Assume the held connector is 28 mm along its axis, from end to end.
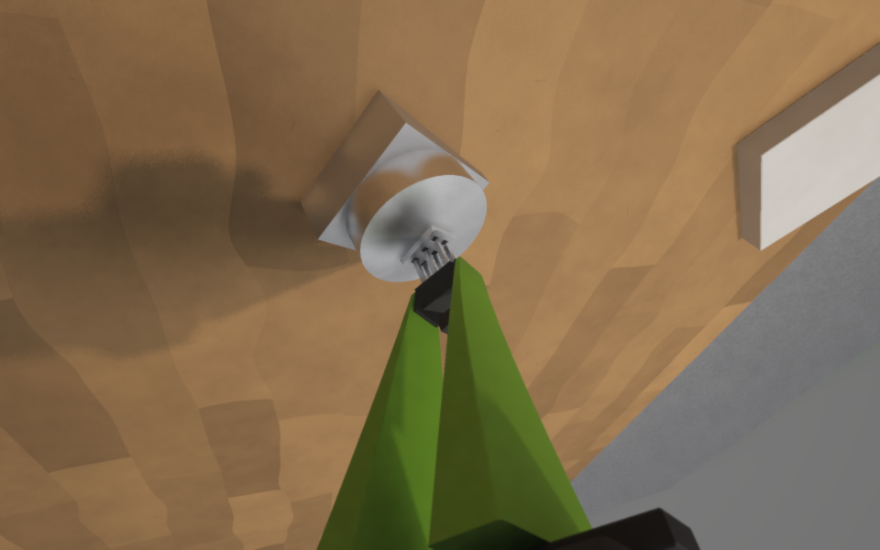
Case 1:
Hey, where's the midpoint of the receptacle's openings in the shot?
[429, 251]

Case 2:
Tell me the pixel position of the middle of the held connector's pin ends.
[430, 253]

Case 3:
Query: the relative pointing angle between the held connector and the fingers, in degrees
32.0°

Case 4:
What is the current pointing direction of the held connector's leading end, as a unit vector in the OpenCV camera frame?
[-0.36, -0.81, 0.46]

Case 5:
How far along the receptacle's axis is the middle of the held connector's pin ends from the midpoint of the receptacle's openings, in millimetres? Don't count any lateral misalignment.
1.5 mm

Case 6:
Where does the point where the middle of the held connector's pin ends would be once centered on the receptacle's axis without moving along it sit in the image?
[430, 253]

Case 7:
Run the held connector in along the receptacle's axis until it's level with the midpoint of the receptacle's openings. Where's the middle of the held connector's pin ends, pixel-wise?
[429, 251]

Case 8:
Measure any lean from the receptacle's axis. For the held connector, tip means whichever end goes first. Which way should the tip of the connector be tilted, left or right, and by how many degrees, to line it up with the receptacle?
Left, 7.4 degrees

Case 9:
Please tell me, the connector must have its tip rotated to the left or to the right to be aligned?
To the left.

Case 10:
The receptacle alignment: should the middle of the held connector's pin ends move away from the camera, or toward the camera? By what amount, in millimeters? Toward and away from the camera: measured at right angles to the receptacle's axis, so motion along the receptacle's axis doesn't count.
0.0 mm

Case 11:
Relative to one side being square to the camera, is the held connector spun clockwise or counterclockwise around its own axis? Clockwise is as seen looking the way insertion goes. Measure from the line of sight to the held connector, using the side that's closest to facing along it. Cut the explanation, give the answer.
Counterclockwise

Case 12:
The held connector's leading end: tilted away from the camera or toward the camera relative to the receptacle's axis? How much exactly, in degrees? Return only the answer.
Toward, 3.7°

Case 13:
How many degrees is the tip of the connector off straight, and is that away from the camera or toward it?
3.7°, toward the camera
